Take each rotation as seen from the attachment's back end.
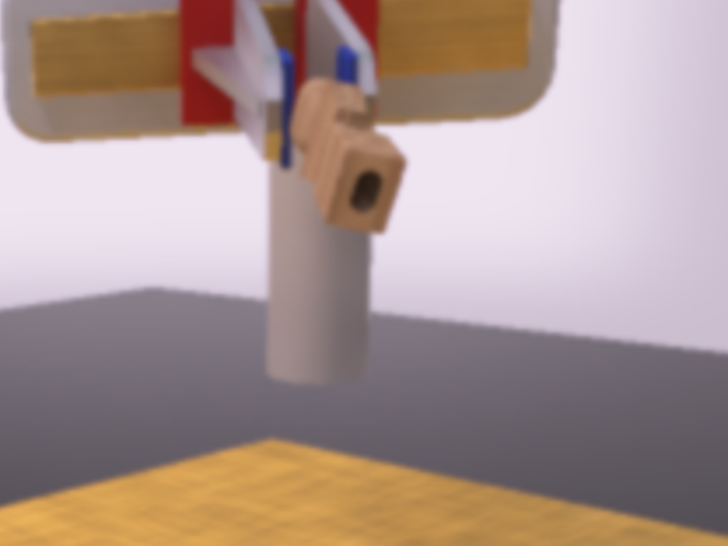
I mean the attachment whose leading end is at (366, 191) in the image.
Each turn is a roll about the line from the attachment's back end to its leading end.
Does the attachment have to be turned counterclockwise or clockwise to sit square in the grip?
Clockwise
